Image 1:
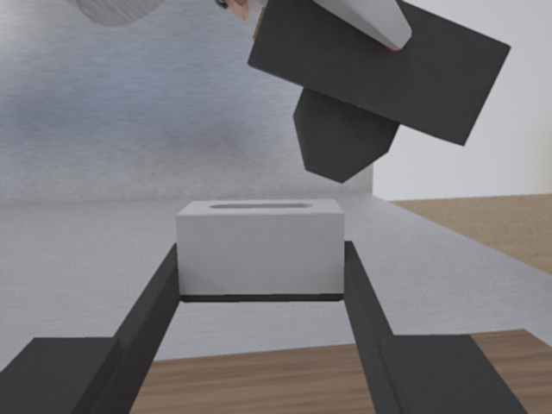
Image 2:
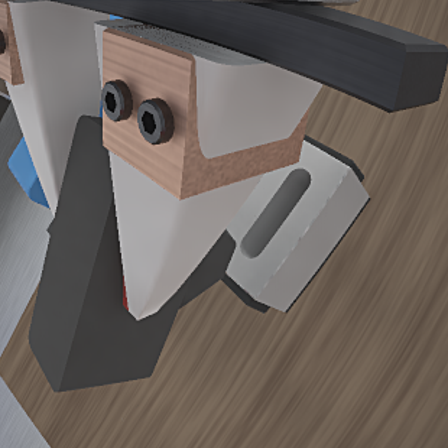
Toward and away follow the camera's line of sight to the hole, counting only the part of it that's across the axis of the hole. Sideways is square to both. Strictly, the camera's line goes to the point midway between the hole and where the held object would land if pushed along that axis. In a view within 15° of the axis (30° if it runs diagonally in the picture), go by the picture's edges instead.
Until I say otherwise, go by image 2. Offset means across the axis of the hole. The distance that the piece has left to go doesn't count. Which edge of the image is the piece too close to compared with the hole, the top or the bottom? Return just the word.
bottom
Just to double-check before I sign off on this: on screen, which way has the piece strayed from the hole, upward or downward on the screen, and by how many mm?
Downward, 17.2 mm
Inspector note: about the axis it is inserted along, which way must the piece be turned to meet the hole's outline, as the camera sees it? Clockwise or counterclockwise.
clockwise
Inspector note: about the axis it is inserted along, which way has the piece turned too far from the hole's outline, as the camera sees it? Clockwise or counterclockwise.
counterclockwise
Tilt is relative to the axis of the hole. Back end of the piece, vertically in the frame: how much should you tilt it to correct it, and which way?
21°, up
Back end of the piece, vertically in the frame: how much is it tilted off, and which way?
21°, down
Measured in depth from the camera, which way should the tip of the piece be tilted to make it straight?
Away from the camera
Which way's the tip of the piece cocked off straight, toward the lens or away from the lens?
Toward
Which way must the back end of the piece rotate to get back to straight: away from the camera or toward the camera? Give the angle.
Toward the camera, 6°
